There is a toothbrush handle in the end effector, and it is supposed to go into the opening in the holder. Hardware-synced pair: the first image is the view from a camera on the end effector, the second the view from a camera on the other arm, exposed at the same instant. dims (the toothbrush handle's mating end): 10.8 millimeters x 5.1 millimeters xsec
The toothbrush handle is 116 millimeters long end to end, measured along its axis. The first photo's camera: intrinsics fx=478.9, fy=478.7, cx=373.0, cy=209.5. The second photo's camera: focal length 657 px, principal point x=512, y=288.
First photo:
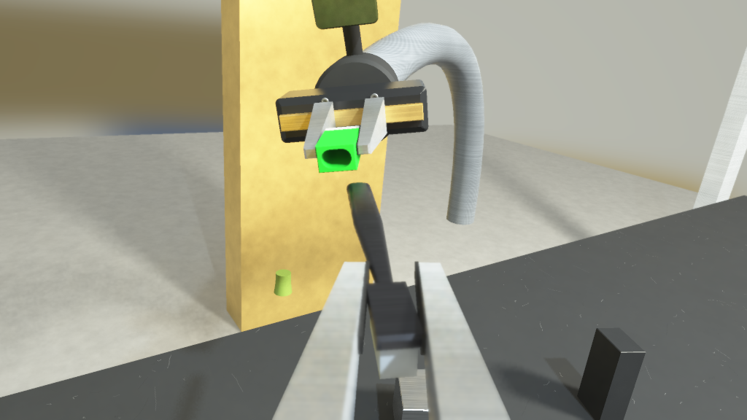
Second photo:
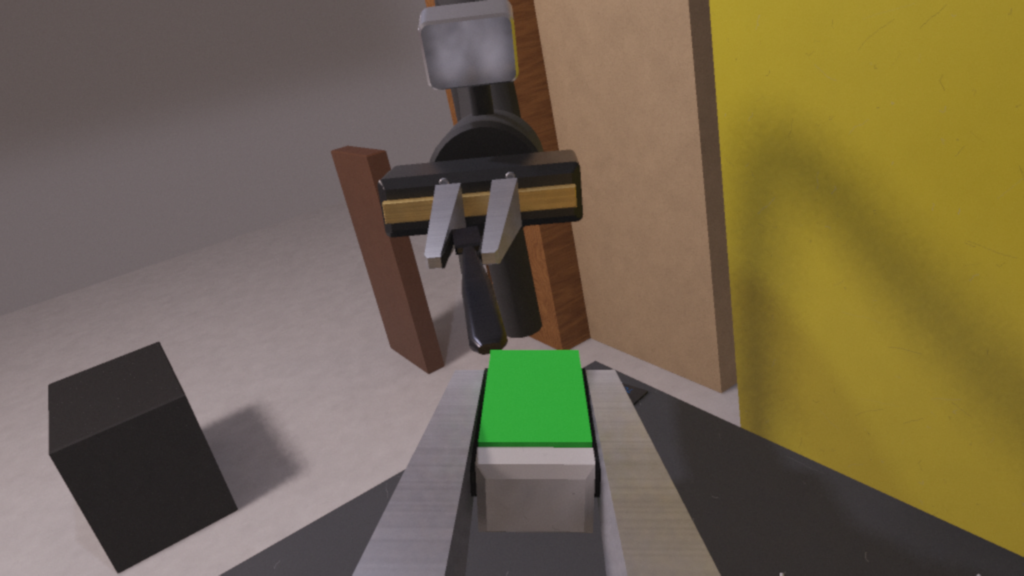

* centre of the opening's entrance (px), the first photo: x=336, y=158
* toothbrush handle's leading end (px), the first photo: x=357, y=185
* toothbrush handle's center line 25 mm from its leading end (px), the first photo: x=363, y=204
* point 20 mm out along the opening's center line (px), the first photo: x=331, y=170
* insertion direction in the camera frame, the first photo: [0.04, -0.37, 0.93]
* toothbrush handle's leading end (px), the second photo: x=489, y=348
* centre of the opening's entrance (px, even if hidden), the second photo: x=534, y=376
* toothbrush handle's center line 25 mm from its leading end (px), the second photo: x=482, y=312
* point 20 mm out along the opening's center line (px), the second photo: x=534, y=338
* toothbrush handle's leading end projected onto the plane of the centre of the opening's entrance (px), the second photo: x=482, y=400
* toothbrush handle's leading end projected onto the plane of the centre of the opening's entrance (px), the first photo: x=361, y=168
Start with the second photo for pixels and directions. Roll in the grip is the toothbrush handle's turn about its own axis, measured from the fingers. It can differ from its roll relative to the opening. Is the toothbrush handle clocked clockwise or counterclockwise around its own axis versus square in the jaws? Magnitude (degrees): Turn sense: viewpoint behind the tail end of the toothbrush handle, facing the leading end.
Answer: 0.9 degrees clockwise
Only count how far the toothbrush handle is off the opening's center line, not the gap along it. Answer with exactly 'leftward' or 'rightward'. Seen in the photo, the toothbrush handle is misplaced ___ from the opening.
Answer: leftward
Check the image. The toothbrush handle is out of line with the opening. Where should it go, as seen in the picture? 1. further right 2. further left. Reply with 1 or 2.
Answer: 1
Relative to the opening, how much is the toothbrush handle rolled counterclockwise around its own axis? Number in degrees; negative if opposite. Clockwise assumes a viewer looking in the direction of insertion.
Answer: -5.6
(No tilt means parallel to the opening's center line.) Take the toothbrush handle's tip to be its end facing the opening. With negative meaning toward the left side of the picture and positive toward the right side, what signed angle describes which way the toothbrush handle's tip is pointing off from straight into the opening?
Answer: +8.8°
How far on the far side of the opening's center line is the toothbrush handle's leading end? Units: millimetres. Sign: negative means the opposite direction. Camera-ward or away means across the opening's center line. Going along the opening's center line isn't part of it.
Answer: 7.1
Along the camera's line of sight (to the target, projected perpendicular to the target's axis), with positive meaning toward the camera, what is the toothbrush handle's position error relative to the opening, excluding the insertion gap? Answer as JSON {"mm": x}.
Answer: {"mm": -7.1}
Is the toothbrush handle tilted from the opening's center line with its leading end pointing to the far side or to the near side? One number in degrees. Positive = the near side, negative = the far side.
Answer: 0.8
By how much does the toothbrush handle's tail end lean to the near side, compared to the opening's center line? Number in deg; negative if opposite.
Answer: -0.8
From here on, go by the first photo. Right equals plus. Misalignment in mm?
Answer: 13.5 mm
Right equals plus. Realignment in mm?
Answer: -13.5 mm
